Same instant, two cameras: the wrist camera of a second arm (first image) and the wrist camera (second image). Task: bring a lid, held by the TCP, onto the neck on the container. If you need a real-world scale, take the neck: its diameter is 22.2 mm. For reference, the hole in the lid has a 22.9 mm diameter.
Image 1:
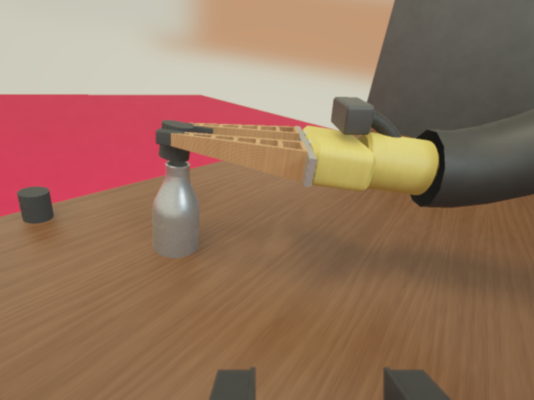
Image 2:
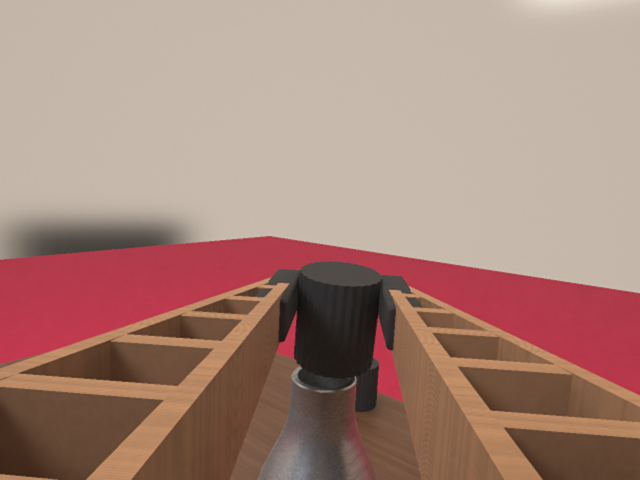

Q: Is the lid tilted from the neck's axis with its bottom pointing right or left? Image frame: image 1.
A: left
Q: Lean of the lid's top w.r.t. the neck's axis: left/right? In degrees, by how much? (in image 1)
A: right, 6°
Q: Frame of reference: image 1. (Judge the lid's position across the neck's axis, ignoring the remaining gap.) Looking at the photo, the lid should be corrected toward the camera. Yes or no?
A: Yes
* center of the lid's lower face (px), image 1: [173, 157]
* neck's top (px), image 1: [177, 163]
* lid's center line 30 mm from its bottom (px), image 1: [177, 125]
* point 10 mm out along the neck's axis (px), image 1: [178, 153]
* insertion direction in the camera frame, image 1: [-0.15, 0.89, 0.43]
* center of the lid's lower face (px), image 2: [332, 357]
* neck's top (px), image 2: [324, 375]
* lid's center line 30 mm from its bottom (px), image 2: [340, 275]
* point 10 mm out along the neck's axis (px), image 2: [325, 347]
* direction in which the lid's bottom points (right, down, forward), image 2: [-0.08, 0.97, 0.22]
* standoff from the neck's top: 5 mm
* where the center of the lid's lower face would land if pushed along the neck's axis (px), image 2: [332, 370]
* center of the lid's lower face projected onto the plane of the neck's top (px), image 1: [173, 162]
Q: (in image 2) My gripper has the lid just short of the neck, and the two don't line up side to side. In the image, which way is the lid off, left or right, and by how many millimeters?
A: Right, 3 mm
